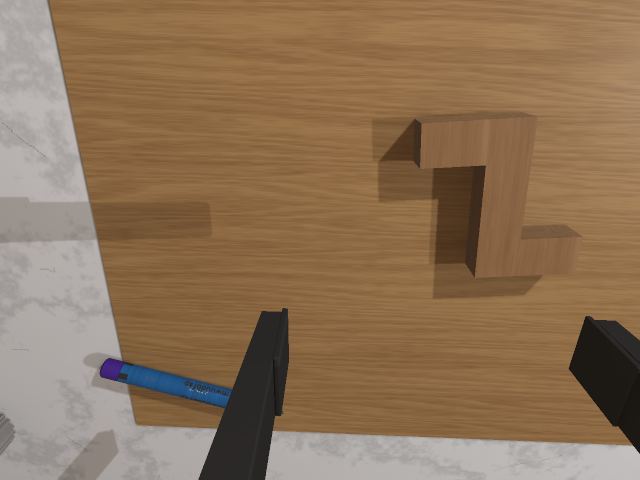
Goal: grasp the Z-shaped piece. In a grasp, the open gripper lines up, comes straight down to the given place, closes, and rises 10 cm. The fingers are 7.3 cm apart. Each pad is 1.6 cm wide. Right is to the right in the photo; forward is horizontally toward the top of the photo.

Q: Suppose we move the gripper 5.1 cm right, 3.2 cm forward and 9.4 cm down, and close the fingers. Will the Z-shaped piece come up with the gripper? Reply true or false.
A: false

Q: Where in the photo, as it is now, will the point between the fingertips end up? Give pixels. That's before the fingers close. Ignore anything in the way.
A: [508, 145]

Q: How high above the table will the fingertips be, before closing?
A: 0.2 cm

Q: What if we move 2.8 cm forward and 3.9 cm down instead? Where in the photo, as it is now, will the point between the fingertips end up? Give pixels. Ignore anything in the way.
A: [413, 190]

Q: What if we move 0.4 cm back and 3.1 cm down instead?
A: [408, 289]
